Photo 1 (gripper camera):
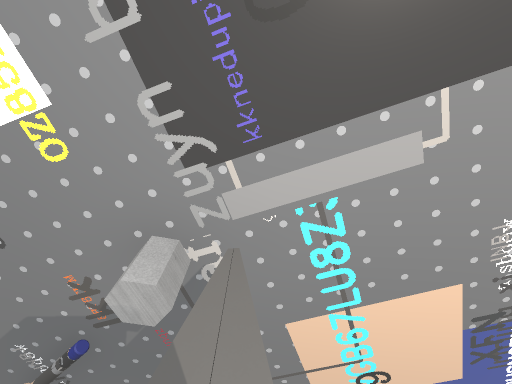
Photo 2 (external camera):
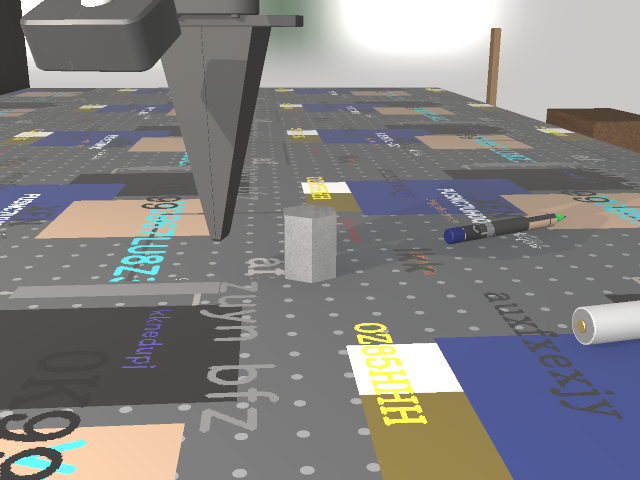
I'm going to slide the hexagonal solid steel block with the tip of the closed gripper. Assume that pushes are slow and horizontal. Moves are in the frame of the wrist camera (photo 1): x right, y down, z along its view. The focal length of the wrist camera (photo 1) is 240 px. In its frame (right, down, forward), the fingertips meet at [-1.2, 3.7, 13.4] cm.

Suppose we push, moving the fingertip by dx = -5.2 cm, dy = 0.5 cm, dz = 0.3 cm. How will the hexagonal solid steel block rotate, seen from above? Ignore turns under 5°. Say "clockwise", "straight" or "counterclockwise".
counterclockwise

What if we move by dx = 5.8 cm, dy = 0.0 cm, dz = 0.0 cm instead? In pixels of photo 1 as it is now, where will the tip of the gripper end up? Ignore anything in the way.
[338, 258]

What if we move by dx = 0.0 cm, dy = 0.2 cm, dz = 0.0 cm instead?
[234, 262]

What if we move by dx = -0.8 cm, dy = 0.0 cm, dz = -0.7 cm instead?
[218, 262]

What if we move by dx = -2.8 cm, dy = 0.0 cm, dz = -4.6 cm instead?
[147, 292]

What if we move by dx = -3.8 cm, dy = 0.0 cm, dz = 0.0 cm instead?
[166, 258]
